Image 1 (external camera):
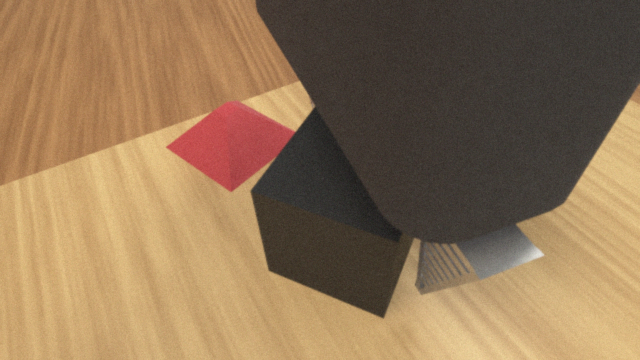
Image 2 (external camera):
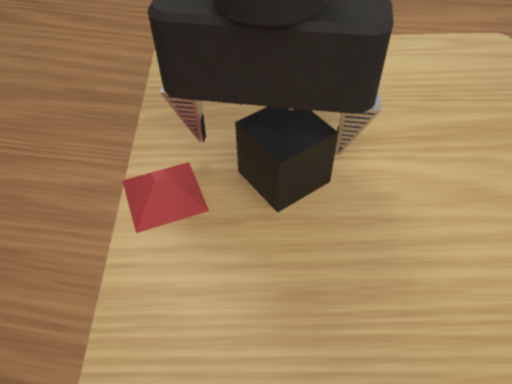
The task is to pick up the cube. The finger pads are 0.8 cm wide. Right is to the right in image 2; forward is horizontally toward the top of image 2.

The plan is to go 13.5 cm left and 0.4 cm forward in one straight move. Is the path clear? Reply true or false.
false
